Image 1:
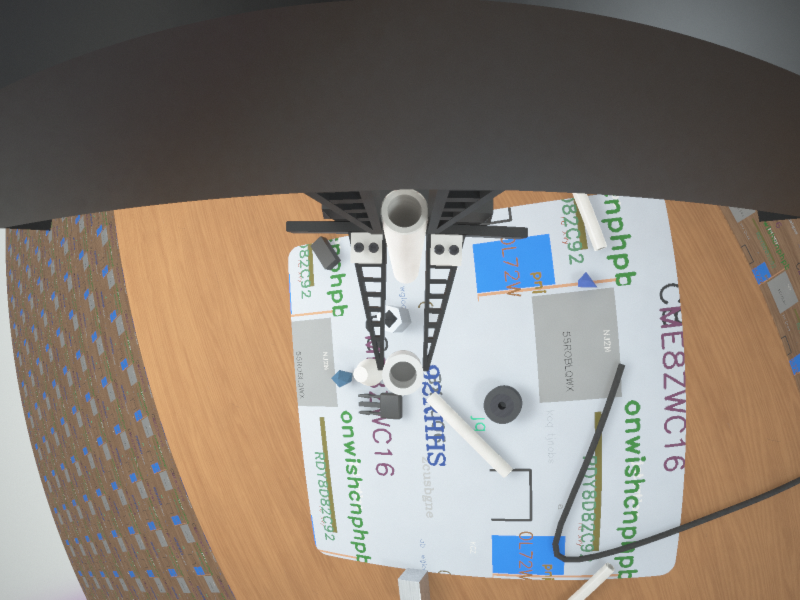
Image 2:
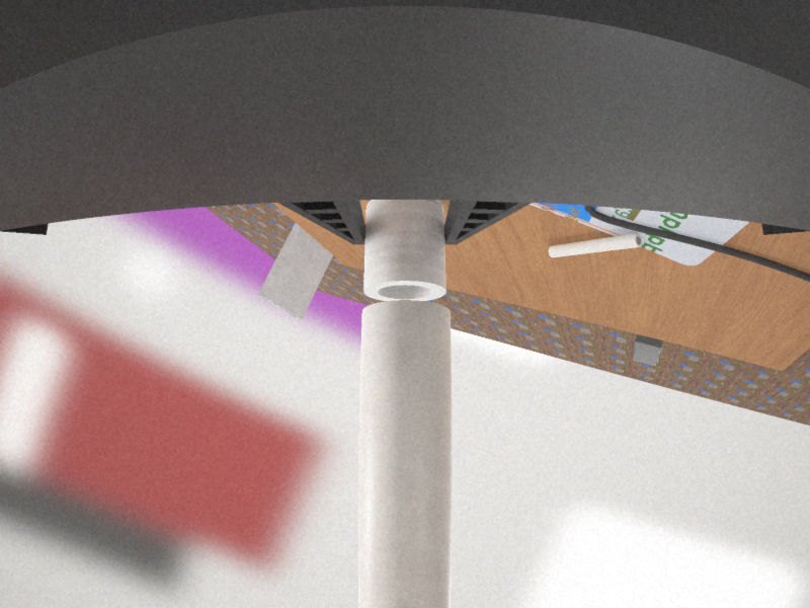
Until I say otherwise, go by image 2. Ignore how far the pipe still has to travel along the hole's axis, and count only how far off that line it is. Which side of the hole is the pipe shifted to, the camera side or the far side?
The camera side, 54.4 mm.

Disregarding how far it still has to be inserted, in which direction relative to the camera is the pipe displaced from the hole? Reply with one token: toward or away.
toward

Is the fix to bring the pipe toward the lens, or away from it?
Away from the lens, 54.4 mm.

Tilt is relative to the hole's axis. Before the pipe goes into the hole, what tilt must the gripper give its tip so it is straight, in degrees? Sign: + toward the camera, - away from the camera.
+3.4°

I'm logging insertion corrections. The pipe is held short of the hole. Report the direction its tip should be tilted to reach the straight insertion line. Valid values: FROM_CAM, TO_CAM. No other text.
TO_CAM

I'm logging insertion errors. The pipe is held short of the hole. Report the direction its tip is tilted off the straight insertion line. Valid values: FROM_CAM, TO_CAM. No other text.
FROM_CAM
